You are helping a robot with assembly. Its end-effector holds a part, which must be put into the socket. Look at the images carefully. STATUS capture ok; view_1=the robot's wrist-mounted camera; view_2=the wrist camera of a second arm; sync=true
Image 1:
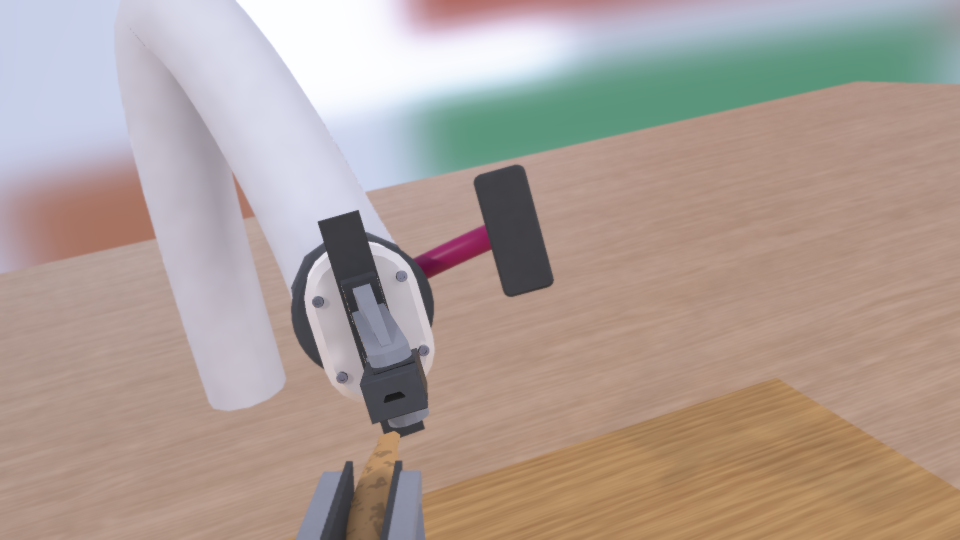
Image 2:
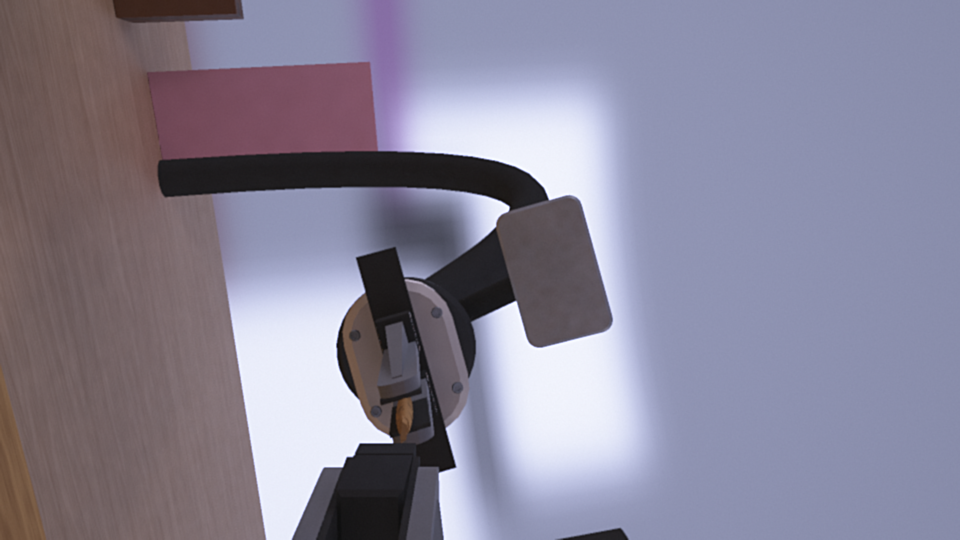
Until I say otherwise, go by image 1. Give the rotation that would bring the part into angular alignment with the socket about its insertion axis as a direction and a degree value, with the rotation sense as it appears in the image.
clockwise 4 deg

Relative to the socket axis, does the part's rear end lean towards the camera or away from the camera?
away

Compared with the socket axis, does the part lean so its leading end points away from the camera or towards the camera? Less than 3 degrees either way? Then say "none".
towards

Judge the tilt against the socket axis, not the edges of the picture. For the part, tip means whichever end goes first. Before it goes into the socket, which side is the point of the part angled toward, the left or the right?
It's angled toward the right.

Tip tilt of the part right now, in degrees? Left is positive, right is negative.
-2°

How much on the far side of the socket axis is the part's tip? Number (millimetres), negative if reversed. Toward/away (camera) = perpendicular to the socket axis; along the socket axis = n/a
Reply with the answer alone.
0.0
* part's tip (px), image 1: (388, 435)
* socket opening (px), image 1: (393, 396)
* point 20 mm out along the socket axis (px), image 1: (390, 422)
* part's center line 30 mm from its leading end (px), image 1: (369, 514)
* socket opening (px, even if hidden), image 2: (388, 479)
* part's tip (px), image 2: (404, 432)
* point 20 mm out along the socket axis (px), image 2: (399, 444)
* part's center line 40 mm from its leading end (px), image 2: (404, 400)
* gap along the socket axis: 28.7 mm
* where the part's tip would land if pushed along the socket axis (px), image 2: (388, 479)
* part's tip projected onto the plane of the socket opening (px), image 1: (393, 396)

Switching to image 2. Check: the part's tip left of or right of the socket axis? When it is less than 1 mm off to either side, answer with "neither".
neither

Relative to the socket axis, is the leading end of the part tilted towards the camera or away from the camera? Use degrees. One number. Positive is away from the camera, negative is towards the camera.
-7

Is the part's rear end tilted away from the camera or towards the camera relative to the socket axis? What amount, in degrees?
away, 7 degrees

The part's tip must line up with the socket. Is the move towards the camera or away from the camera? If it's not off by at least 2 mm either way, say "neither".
neither
